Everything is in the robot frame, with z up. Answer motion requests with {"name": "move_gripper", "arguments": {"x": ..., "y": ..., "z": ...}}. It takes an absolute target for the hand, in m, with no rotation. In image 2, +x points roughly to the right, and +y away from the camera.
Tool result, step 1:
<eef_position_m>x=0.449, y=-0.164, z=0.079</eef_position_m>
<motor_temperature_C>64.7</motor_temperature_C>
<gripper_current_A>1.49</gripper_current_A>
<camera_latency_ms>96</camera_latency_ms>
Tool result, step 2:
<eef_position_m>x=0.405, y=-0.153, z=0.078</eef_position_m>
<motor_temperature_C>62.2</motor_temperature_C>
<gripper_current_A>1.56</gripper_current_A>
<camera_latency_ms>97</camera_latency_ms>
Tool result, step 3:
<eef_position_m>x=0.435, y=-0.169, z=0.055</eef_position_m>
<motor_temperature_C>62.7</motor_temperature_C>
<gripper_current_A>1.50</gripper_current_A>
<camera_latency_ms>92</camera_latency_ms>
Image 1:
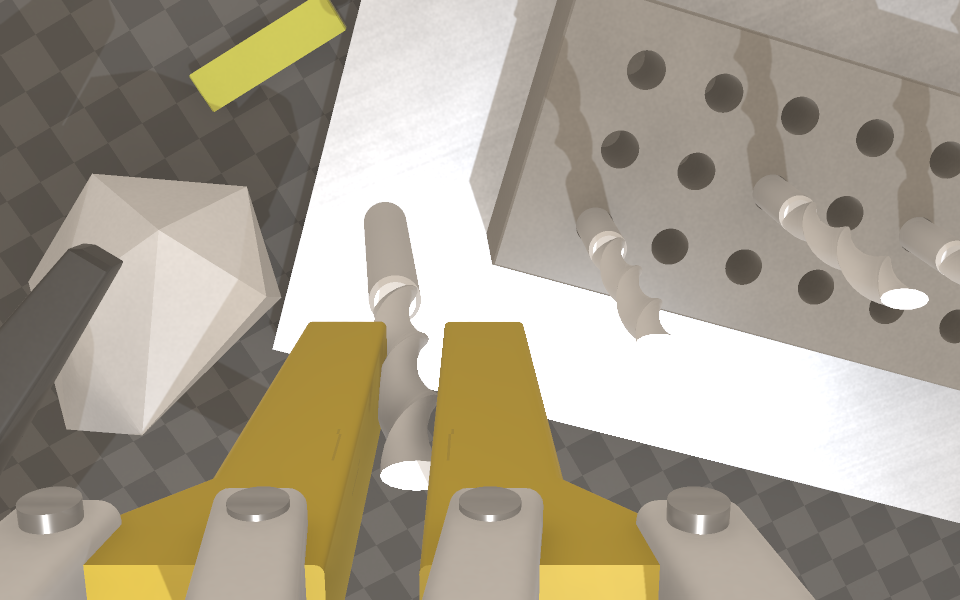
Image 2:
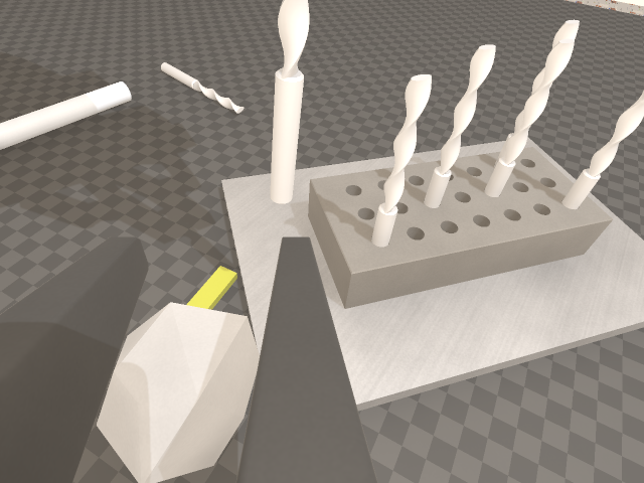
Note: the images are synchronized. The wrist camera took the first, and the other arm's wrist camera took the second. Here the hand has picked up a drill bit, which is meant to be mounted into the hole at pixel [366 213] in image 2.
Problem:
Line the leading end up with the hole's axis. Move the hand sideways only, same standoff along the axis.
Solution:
{"name": "move_gripper", "arguments": {"x": 0.469, "y": -0.141, "z": 0.055}}

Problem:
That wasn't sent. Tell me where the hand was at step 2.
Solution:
x=0.405, y=-0.153, z=0.078
